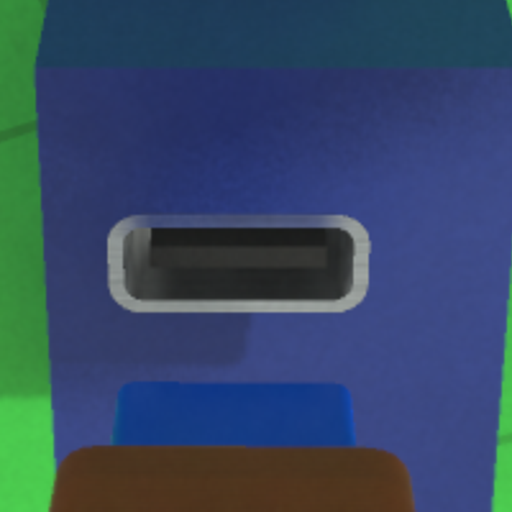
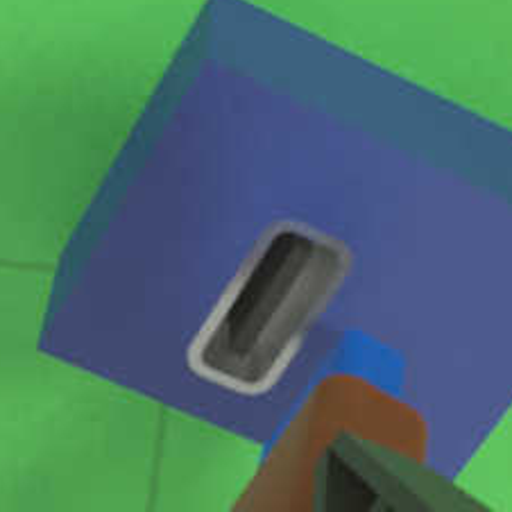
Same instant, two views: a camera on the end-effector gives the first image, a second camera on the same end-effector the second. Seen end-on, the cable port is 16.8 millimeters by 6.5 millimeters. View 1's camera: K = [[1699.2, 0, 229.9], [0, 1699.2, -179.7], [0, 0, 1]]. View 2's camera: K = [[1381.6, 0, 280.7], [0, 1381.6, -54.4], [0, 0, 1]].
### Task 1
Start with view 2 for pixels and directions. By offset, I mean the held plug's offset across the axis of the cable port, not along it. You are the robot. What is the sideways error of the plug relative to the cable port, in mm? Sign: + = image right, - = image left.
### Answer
+5.4 mm
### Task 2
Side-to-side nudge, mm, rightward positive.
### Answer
-5.4 mm
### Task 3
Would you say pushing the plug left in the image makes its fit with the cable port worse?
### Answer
No
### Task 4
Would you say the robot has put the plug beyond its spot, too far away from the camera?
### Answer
Yes
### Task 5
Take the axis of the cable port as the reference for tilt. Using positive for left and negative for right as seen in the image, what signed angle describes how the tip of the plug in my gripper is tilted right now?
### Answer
-9°
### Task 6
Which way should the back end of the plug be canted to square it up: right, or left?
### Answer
It should be canted right.
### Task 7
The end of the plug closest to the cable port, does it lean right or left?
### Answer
It leans right.
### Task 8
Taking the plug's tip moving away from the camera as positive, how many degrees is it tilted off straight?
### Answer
5°
